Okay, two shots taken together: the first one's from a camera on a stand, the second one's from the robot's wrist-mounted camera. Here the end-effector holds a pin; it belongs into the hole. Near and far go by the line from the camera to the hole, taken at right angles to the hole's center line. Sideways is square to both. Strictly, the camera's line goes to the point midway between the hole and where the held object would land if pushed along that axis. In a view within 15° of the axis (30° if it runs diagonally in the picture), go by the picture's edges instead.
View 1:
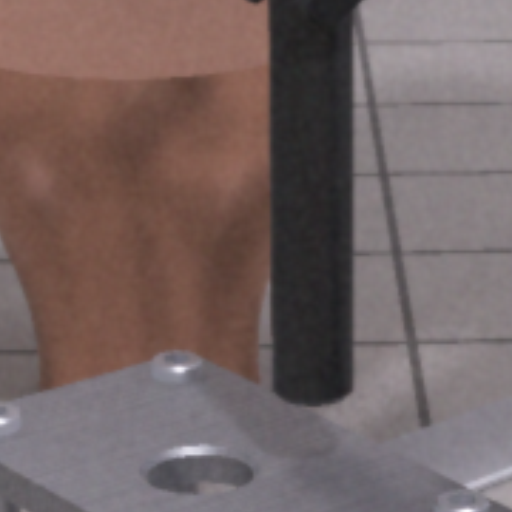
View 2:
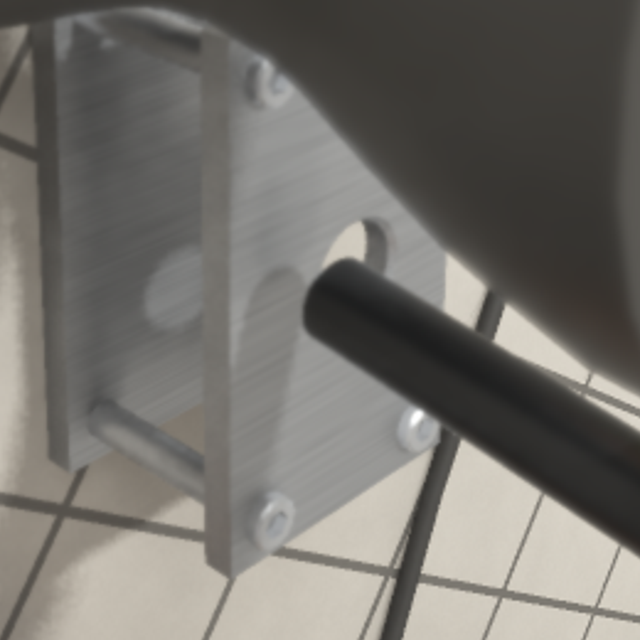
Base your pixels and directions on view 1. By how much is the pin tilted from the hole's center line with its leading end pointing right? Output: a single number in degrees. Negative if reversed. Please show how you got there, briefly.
Leading end at [313, 396]
30 mm back along its center line: [311, 148]
If it were straight, that would be at [308, 155]
The difference has a component of 3.9 px right
At about 8.72 px/mm, that's 3.9 / 8.72 = 0.4 mm
Its tail end leans asin(0.4 / 30) = 1° that way, so its leading end points left
Answer: -1
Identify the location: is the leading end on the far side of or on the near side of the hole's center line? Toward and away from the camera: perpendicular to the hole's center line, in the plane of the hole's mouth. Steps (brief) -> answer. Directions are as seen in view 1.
View 1: leading end at [313, 396], hole at [199, 469]
View 2: leading end at [329, 294], hole at [358, 272]
Let g be the gap along the axis, d the offset away from view 1's camera, and s the offset to the right in view 1
s ≈ 13.5 mm
In view 1 it looks 8.2 mm out along the axis: 0.91 g + 0.4 d - 0.01 s = 8.2
In view 2 it looks 3.5 mm across the axis (down is positive): 1.0 d = 3.5
Solving: g = 7.6 mm, d = 3.5 mm
Answer: Far side
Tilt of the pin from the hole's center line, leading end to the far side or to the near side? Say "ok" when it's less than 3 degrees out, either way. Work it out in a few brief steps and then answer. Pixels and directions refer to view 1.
If it were straight, the pin would be seen about 67° from end-on
It's seen about 73° from end-on
Its tail end leans 73 - 67 = 6° to the far side, so its leading end points to the near side
Answer: Near side
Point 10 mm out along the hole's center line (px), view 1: [197, 391]
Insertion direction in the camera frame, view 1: [-0.03, 0.91, 0.41]
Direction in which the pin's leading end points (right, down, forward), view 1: [-0.03, 0.95, 0.32]
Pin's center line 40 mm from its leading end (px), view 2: [612, 475]
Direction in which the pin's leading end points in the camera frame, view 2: [-0.71, -0.28, 0.65]
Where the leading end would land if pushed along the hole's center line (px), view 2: [281, 271]
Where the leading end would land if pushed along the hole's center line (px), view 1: [314, 454]
